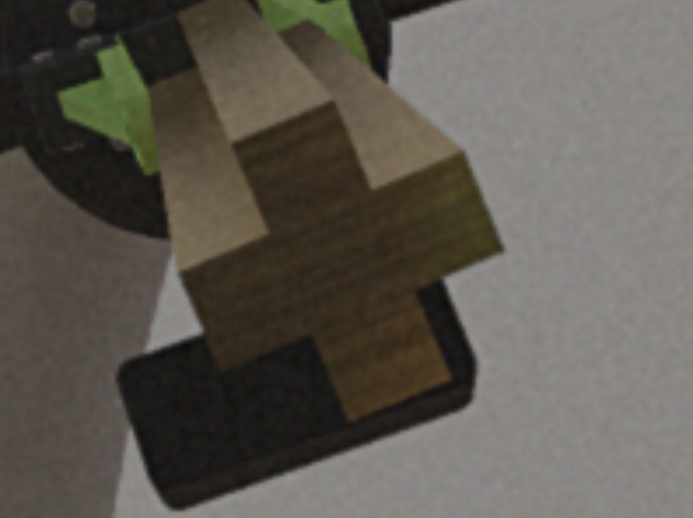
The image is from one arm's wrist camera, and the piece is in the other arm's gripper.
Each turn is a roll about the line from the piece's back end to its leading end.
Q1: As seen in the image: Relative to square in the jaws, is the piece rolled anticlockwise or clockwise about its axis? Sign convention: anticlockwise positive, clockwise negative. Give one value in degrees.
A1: +5
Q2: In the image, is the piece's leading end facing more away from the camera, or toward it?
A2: toward
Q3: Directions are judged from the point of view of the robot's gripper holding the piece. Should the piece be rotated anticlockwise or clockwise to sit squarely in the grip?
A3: anticlockwise
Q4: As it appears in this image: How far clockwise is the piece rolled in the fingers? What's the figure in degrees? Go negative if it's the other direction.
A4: -5
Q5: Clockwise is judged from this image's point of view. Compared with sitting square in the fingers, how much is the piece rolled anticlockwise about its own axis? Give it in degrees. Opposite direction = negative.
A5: +5
